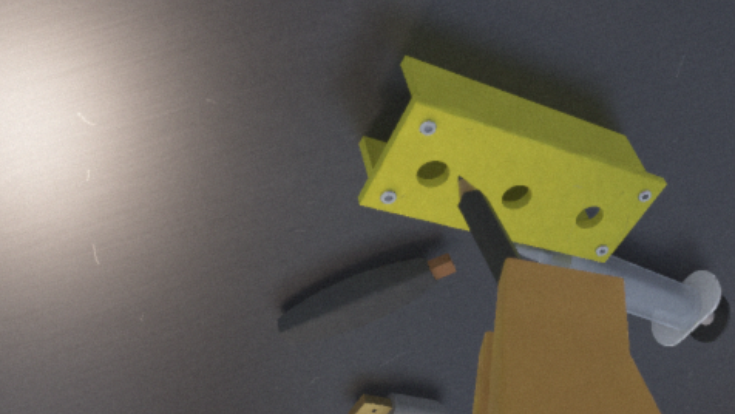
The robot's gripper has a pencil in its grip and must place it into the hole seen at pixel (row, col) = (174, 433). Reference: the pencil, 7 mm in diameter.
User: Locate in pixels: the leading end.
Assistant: (459, 176)
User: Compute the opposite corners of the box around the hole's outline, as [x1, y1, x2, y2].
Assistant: [416, 160, 450, 187]
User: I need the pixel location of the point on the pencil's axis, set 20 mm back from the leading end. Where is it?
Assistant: (484, 223)
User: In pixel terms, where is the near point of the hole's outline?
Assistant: (428, 161)
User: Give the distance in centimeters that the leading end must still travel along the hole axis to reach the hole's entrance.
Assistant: 2.48 cm
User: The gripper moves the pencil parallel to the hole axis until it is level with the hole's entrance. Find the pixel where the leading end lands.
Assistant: (434, 112)
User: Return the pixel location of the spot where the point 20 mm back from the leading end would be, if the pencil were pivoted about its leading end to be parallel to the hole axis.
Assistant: (481, 236)
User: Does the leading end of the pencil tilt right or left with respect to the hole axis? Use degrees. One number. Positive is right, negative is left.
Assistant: -4.1
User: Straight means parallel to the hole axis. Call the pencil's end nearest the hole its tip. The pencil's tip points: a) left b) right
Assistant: a
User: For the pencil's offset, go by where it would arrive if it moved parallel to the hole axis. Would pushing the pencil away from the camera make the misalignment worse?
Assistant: No
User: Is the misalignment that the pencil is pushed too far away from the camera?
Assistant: No
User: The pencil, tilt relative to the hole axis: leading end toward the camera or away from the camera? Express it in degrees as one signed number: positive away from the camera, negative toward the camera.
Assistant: +9.6
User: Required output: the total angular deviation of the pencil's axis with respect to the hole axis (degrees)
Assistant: 10.5 degrees
